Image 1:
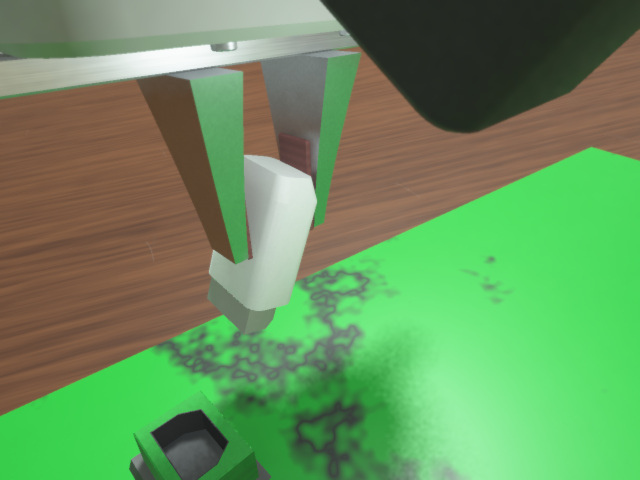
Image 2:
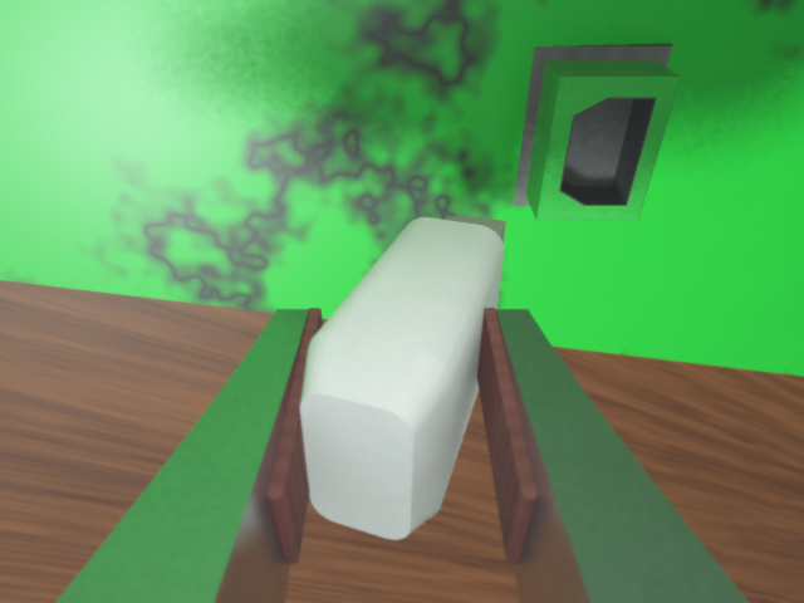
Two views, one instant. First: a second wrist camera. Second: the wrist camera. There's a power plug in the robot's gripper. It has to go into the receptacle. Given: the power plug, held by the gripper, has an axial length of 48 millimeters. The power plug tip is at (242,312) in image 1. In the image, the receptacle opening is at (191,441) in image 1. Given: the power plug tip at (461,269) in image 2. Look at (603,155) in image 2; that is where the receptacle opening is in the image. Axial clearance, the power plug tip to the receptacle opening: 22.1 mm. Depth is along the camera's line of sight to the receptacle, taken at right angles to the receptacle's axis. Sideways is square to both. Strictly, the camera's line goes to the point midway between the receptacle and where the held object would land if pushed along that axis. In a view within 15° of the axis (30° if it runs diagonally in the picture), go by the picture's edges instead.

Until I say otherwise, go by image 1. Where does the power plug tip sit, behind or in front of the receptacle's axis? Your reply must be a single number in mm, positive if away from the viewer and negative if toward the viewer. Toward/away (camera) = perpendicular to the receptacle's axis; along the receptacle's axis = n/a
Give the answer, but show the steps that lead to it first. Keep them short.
Image 1: tip at (242,312), receptacle at (191,441)
Image 2: tip at (461,269), receptacle at (603,155)
Let g be the gap along the axis, d the offset away from image 1's camera, and s the offset to the right in image 1
s ≈ 22.0 mm
In image 1 it looks 29.3 mm out along the axis: 0.62 g + 0.78 d - 0.1 s = 29.3
In image 2 it looks -29.5 mm across the axis (right is positive): -0.93 d - 0.37 s = -29.5
Solving: g = 21.9 mm, d = 23.0 mm
Final answer: +23.0
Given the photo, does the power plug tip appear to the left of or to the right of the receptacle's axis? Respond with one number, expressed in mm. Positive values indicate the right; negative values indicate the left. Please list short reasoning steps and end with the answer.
Tip at (242,312), receptacle at (191,441)
Gap along the axis ≈ 22.1 mm
Pushed straight in, it lands at (250,362)
Its miss has a component of 73.7 px to the right
Scale that way ≈ 3.35 px/mm
Offset = 73.7 / 3.35 = 22.0 mm
Final answer: +22.0
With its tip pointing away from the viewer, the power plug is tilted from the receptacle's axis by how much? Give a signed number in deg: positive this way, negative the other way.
-3
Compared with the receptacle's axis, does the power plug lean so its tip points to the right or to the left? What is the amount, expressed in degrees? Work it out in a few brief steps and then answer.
Tip at (242,312)
30 mm back along its center line: (263,225)
If it were straight, that would be at (229,228)
The difference has a component of 34.6 px to the right
At about 3.5 px/mm, that's 34.6 / 3.5 = 9.9 mm
Its rear end leans asin(9.9 / 30) = 19° that way, so its tip points to the left
Final answer: Left, 19 degrees
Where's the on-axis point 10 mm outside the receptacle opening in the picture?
(185,417)
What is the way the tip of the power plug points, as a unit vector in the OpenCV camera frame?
[-0.26, 0.91, 0.33]
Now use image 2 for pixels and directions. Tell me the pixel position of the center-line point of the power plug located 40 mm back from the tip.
(383,419)
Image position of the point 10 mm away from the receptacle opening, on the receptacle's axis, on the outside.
(619,175)
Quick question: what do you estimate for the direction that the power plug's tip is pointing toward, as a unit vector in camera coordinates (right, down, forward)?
[0.32, -0.49, 0.81]
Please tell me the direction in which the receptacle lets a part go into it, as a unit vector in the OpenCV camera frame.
[0.00, -0.59, 0.81]
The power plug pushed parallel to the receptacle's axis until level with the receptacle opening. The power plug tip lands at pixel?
(452,212)
